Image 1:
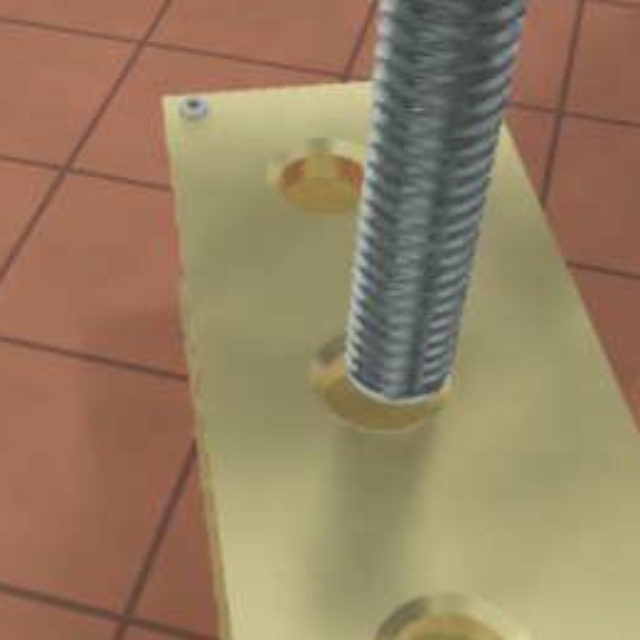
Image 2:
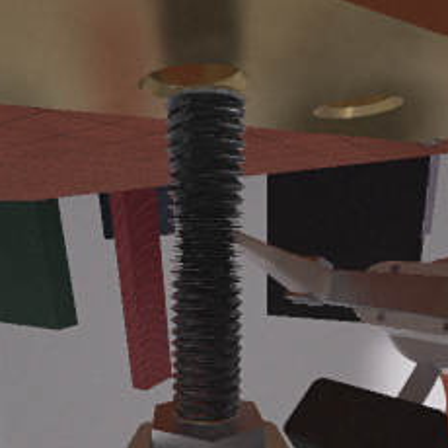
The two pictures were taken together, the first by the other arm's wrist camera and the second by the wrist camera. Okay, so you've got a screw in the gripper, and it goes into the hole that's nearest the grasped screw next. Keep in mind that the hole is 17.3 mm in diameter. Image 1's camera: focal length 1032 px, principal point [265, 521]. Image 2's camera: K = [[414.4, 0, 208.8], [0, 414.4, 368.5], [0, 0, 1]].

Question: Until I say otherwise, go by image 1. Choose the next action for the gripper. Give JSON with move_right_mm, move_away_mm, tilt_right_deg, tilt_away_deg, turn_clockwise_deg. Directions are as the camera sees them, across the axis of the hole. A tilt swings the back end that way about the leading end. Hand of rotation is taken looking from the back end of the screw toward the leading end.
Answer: {"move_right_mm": -2.2, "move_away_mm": 0.3, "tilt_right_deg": 0, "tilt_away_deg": -4, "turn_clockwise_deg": 0}
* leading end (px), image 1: [396, 369]
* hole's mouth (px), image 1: [380, 378]
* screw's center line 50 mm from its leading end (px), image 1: [448, 34]
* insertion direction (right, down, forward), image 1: [-0.01, 0.56, 0.83]
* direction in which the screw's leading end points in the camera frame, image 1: [-0.01, 0.62, 0.78]
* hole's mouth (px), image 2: [194, 83]
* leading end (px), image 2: [205, 98]
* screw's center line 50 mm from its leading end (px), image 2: [206, 352]
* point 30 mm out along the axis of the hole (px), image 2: [203, 247]
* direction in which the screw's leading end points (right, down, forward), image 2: [0.00, -0.96, -0.29]
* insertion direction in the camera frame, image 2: [-0.05, -0.94, -0.34]
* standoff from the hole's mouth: 2.7 mm
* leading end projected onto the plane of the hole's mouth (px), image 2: [204, 81]
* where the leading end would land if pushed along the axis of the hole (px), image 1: [394, 381]
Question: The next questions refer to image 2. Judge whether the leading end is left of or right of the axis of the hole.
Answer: right
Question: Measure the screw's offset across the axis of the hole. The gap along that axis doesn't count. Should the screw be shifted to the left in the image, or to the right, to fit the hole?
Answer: It should be shifted to the left.
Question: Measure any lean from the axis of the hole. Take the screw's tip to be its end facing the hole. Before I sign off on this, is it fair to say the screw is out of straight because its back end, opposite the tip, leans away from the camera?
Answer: No
